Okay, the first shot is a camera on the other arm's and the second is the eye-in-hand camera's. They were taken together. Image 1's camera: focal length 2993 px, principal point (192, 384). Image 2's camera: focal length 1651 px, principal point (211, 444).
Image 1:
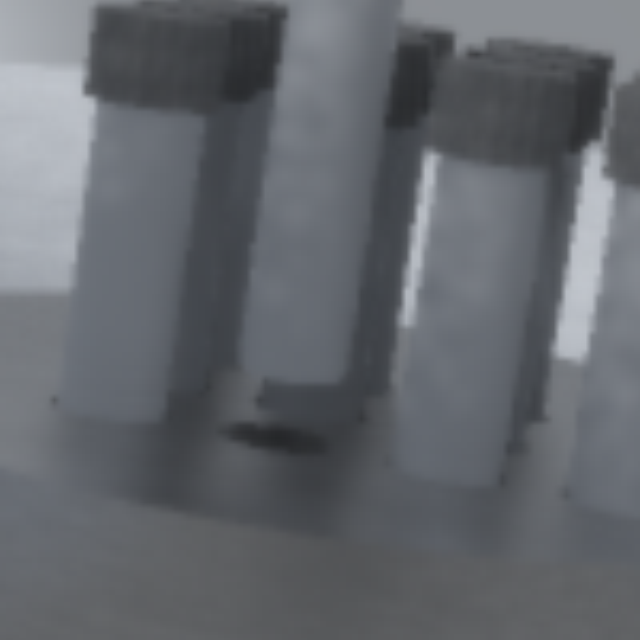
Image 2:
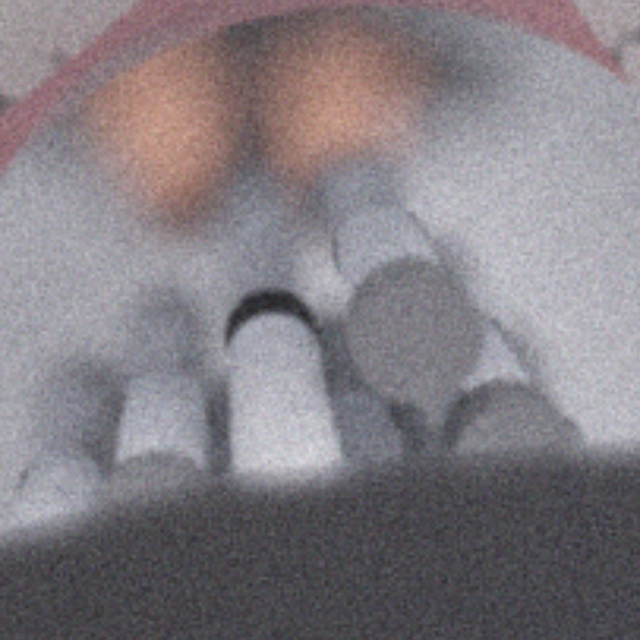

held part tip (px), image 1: (291, 373)
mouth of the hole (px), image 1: (276, 438)
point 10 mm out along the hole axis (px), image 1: (293, 324)
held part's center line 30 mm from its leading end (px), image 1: (342, 23)
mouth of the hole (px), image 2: (271, 333)
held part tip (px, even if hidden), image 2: (273, 354)
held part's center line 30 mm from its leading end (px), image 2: (285, 453)
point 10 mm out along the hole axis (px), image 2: (274, 360)
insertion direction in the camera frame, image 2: [0.00, -0.34, 0.94]
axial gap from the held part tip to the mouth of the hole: 6 mm
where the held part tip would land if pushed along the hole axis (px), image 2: (271, 339)
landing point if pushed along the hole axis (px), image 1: (282, 438)
